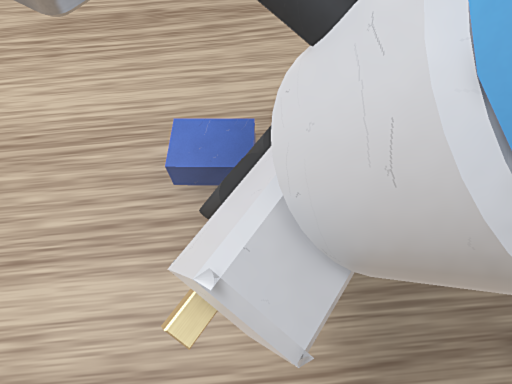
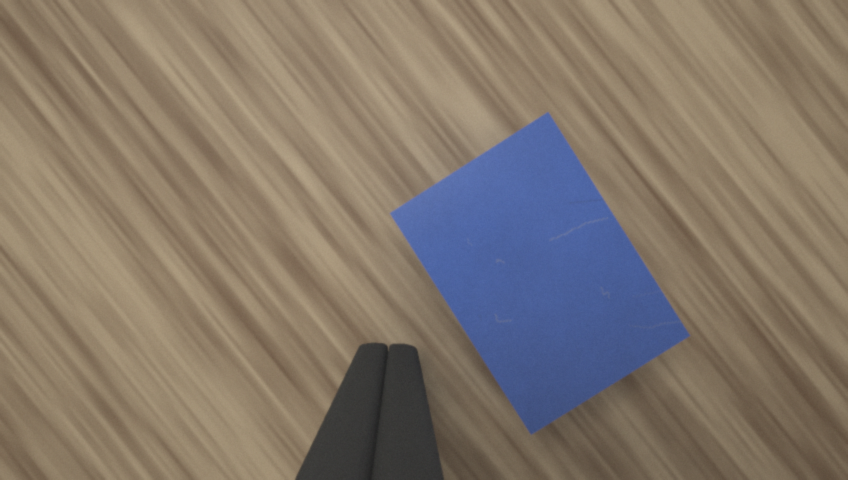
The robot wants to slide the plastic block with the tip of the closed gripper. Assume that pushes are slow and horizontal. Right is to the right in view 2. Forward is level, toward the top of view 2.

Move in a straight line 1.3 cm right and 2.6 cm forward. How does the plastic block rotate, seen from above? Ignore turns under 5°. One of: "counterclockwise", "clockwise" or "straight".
clockwise
